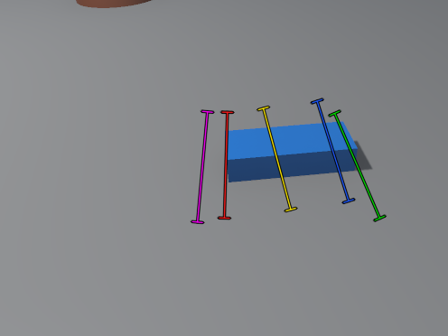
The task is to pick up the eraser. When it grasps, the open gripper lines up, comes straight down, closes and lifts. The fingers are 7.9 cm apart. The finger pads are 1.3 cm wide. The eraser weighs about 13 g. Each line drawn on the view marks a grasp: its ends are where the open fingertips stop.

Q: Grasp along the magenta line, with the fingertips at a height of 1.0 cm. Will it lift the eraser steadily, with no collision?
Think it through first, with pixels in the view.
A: Open fingertips: (207, 111) and (197, 222)
Way in: clear.
Between the pads: nothing. They close 0.3 cm to the side of it.
Answer: No.
